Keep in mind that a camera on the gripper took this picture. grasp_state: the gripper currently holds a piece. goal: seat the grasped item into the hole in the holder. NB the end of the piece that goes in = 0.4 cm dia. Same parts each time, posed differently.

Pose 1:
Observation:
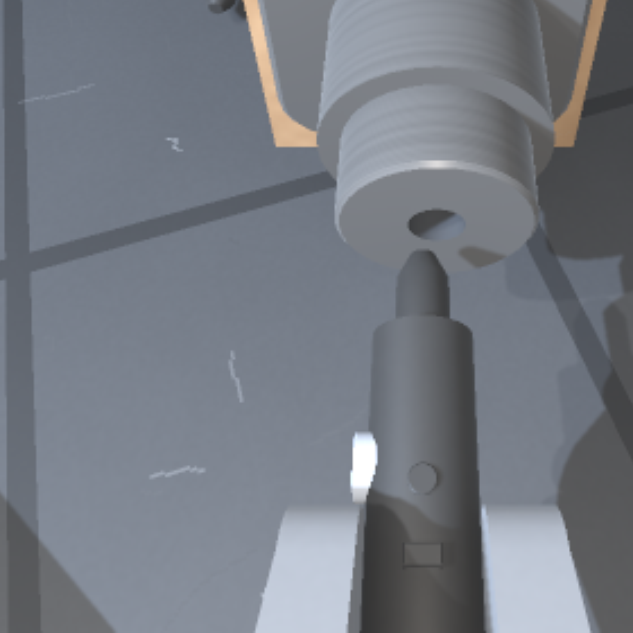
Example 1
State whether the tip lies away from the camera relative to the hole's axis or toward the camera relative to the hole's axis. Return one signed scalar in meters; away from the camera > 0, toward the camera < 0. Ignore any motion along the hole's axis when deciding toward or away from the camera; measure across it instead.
0.001
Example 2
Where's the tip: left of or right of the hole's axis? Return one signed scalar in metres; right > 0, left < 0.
-0.001
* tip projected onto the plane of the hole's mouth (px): [422, 229]

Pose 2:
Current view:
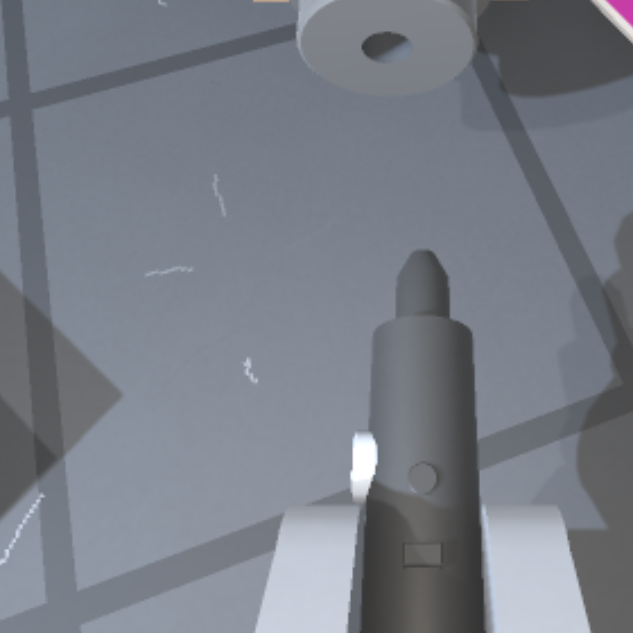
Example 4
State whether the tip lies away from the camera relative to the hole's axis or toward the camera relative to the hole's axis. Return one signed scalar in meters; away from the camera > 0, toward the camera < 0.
0.002
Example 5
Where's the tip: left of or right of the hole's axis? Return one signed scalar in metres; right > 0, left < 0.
0.003
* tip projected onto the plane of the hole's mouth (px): [421, 58]

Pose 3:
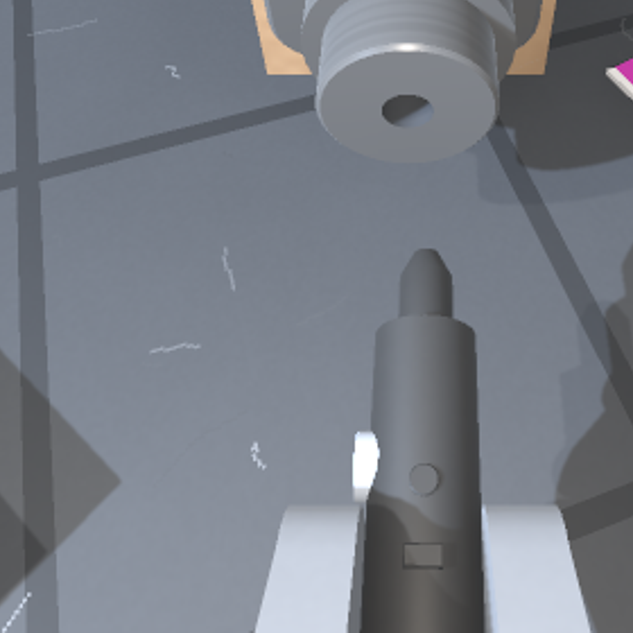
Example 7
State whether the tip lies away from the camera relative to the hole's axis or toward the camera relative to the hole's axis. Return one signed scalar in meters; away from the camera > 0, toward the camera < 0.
0.001
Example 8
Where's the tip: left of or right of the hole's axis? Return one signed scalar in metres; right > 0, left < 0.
0.002
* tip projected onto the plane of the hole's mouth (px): [425, 116]

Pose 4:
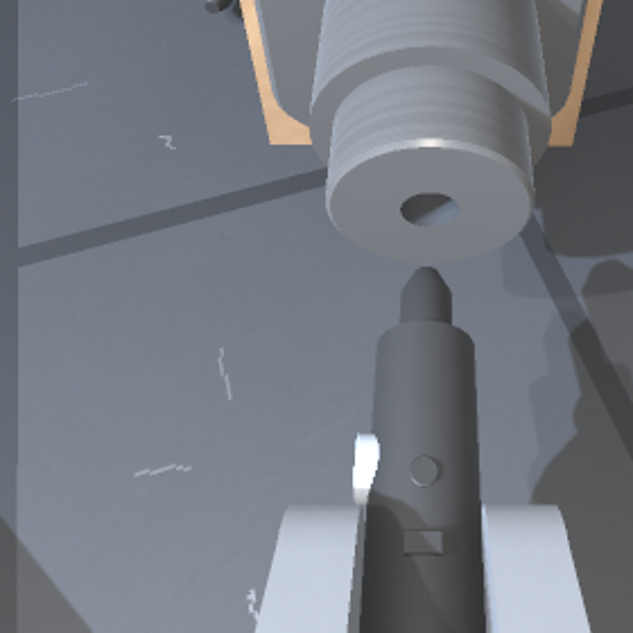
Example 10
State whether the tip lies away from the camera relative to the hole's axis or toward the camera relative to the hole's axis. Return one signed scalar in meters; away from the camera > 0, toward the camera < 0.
0.005
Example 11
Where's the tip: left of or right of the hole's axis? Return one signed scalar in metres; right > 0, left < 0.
0.000
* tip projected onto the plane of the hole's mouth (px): [426, 248]

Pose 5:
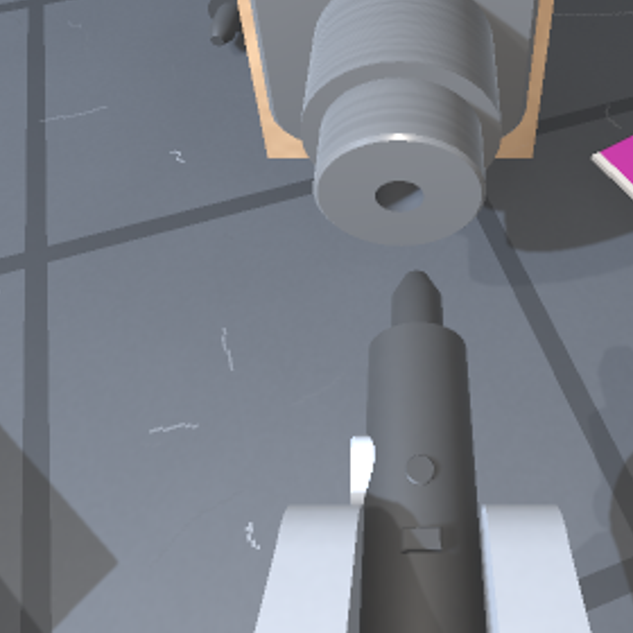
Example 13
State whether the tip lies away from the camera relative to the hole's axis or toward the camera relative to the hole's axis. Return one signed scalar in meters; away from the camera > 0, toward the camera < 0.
-0.004
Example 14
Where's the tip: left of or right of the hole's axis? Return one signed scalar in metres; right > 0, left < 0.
0.002
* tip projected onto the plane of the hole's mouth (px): [416, 171]
